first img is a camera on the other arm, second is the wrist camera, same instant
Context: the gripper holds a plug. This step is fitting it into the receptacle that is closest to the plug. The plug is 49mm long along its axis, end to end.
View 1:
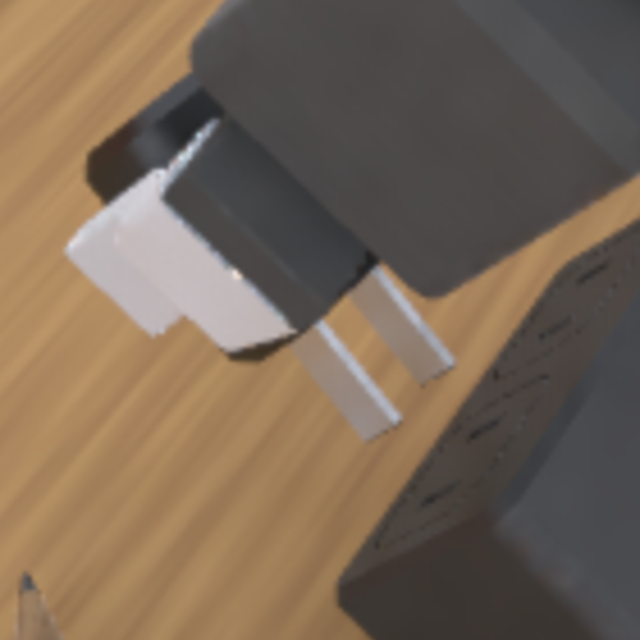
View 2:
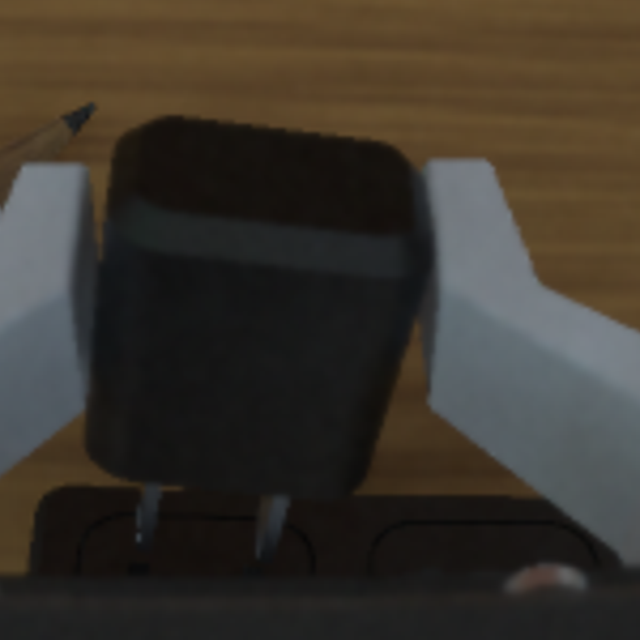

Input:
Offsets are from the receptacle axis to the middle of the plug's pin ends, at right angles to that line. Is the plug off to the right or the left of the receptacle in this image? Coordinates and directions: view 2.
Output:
The right

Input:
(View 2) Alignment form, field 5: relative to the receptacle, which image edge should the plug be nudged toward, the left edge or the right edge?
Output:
Left edge

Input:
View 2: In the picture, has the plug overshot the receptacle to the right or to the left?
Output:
It has overshot to the right.

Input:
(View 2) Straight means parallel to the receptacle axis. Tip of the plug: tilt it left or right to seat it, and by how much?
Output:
Right by 6°
